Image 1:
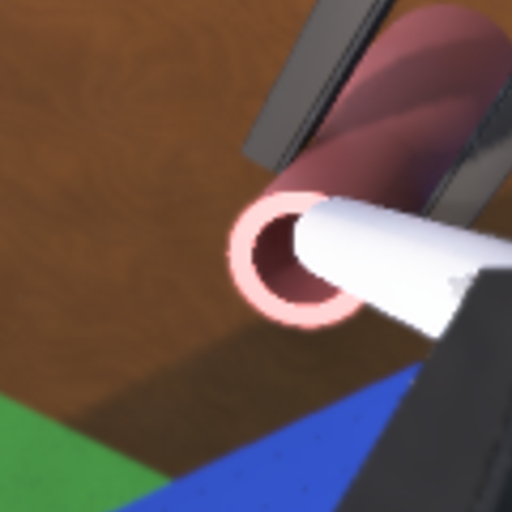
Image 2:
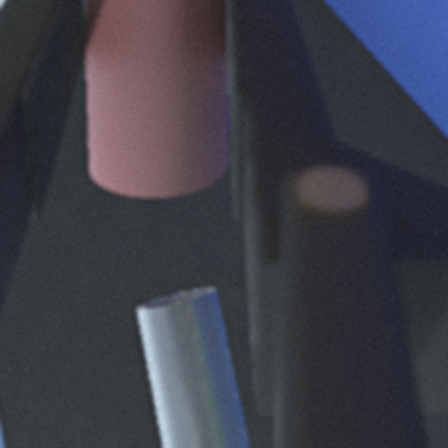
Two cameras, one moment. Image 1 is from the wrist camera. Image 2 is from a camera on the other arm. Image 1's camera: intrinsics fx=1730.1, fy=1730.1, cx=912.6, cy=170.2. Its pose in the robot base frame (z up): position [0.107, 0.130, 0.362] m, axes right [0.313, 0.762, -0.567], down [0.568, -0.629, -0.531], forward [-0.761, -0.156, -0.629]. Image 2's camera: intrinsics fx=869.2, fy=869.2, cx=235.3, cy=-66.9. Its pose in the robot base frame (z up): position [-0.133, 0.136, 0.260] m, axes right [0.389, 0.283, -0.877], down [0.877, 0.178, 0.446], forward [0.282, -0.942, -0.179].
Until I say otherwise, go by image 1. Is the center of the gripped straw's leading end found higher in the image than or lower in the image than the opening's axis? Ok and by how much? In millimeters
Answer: Higher, 7.3 mm
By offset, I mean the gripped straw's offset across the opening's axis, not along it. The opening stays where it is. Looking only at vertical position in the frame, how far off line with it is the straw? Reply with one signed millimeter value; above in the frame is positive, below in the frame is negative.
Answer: +7.3 mm
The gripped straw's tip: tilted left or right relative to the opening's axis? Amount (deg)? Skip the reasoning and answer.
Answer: Left, 25 deg
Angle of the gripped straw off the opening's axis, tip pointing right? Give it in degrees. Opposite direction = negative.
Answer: -25
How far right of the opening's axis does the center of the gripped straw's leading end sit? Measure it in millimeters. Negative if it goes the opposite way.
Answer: 8.3
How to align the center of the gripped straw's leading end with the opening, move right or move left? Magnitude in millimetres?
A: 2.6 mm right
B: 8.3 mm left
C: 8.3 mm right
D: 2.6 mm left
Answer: B
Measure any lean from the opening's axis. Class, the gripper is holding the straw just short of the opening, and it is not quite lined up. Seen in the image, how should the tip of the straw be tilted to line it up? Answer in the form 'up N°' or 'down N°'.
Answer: up 13°
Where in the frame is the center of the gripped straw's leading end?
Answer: (337, 238)
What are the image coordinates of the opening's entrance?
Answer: (302, 259)
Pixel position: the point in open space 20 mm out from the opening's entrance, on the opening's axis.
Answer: (254, 320)
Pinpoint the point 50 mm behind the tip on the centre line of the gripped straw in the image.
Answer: (434, 276)
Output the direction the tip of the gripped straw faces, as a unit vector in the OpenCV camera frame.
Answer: [-0.47, -0.04, 0.88]
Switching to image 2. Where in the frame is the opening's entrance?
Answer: (159, 164)
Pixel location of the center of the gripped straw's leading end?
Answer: (177, 298)
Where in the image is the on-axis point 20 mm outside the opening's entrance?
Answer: (161, 300)
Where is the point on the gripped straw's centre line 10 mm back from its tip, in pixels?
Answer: (194, 385)
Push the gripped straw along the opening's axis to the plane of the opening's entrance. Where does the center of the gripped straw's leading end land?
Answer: (175, 203)
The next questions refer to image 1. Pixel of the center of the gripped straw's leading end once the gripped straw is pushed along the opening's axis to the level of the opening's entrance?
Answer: (363, 203)
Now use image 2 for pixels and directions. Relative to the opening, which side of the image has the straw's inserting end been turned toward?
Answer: Left
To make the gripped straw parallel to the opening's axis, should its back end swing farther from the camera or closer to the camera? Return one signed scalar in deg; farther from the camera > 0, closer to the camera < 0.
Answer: 27
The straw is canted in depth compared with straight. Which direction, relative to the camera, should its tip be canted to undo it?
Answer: Toward the camera
